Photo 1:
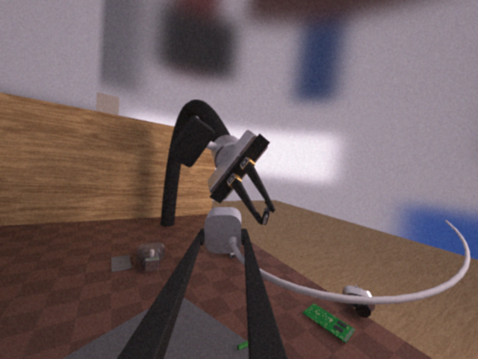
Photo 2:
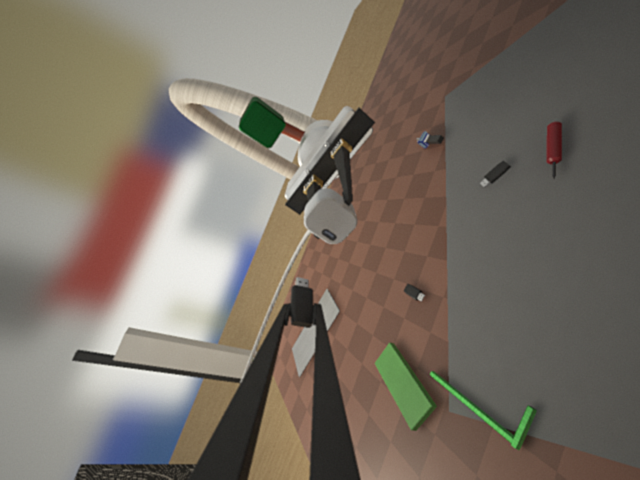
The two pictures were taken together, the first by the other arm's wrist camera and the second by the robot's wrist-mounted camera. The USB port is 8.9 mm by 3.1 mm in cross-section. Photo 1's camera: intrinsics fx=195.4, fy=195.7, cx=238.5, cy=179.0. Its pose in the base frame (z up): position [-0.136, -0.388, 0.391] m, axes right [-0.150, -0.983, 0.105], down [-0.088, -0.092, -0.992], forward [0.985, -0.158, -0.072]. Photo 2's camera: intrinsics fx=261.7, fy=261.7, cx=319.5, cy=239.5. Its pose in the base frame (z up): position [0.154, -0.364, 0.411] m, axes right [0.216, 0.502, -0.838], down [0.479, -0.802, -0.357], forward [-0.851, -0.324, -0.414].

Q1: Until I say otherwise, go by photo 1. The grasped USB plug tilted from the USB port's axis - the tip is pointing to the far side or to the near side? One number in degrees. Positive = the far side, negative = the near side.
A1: -10.8

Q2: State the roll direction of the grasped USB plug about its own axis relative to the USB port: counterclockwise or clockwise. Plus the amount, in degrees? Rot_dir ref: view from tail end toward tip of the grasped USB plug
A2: 14.9° counterclockwise

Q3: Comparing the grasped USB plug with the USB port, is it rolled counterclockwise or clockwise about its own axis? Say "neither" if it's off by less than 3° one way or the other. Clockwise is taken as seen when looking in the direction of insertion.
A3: counterclockwise

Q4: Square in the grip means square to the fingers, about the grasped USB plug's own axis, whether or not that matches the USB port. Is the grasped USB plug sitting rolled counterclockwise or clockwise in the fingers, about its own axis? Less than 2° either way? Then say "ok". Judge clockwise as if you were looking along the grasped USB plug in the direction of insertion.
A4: clockwise

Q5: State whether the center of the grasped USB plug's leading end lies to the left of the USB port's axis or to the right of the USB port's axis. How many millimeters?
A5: 26.7 mm right

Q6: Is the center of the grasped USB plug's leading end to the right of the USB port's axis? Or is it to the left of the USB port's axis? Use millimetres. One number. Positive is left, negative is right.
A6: -26.7

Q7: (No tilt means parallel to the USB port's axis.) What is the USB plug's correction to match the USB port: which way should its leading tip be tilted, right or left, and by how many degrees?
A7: Right, 8.5 degrees

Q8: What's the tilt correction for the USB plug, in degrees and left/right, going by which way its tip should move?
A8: 8.5° right
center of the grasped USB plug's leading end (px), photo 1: x=265, y=220
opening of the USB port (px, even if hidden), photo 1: x=233, y=229
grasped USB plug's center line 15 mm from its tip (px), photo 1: x=265, y=215
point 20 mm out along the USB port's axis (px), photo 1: x=234, y=219
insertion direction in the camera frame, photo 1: [0.00, 0.23, -0.97]
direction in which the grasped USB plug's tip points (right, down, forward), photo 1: [-0.17, 0.06, -0.98]
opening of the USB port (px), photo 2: x=329, y=234
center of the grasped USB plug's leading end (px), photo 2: x=302, y=279
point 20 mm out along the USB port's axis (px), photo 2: x=330, y=252
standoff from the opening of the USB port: 17.3 mm
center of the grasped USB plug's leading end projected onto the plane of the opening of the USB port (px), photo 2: x=303, y=262
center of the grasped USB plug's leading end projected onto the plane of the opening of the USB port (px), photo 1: x=267, y=229
